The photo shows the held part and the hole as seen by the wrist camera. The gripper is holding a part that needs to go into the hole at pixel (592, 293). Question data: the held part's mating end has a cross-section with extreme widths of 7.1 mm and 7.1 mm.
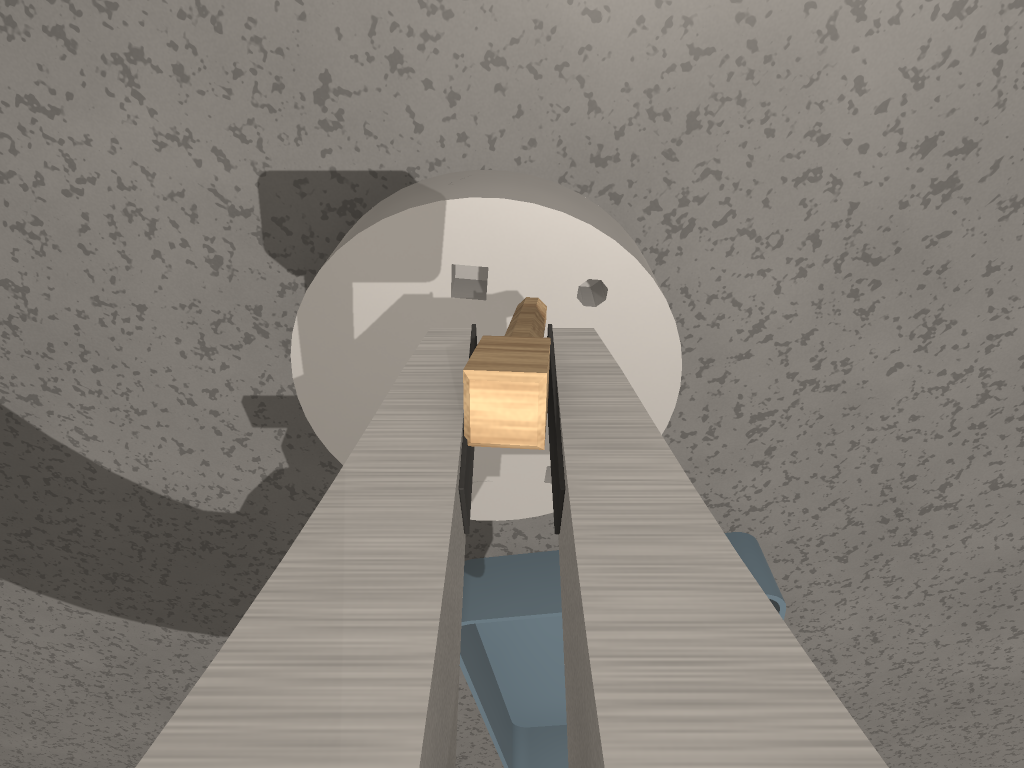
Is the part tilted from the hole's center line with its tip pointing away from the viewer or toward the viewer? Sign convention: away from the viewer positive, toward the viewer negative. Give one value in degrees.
17
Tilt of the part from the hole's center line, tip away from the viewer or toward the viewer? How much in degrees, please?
away, 17°
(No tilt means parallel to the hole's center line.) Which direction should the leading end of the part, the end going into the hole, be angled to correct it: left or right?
left
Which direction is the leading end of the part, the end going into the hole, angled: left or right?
right
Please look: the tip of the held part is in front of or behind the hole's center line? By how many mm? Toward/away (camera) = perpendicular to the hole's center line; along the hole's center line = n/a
in front, 7.6 mm
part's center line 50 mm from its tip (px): (513, 378)
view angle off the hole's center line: 27°
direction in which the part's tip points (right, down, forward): [0.09, -0.33, 0.94]
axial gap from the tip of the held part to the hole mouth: 19.3 mm
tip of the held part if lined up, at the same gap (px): (601, 327)
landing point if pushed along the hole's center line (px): (530, 278)
